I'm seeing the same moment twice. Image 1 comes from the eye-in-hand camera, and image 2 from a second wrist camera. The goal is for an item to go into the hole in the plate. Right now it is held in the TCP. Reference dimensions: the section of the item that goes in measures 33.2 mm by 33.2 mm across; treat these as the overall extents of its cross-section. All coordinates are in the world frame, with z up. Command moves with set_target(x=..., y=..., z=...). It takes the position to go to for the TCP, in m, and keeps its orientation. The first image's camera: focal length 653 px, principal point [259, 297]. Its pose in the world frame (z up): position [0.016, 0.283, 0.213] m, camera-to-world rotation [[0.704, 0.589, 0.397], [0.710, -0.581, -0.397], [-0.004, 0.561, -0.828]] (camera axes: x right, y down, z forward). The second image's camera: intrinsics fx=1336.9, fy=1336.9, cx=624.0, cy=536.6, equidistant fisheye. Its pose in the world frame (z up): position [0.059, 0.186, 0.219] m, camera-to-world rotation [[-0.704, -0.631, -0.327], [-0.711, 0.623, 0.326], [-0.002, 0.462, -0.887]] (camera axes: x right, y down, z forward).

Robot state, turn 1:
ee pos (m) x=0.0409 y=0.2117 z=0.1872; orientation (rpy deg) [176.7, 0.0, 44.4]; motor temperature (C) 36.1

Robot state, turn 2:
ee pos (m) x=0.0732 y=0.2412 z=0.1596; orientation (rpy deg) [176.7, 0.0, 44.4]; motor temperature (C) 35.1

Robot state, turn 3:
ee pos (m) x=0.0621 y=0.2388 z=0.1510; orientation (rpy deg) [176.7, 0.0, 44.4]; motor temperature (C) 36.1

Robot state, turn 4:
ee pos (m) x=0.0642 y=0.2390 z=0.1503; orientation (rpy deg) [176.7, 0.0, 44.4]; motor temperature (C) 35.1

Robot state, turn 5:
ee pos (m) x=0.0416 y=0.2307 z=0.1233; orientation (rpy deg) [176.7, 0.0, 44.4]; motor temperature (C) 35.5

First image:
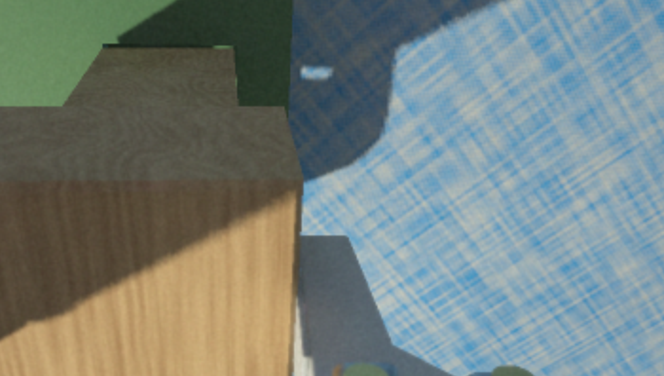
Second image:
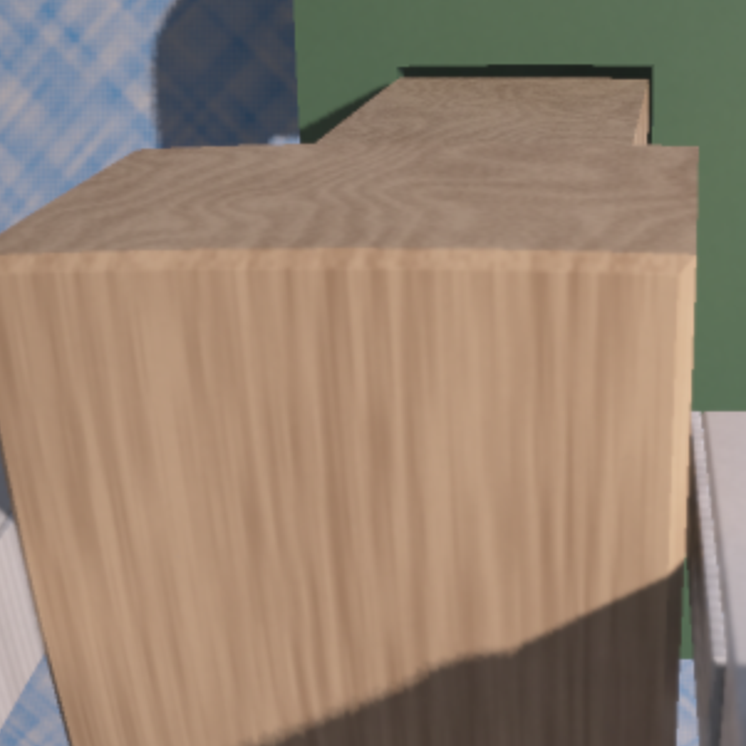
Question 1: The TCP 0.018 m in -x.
set_target(x=0.0236, y=0.2307, z=0.1233)
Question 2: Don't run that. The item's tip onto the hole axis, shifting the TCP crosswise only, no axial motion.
set_target(x=0.0420, y=0.2304, z=0.1233)
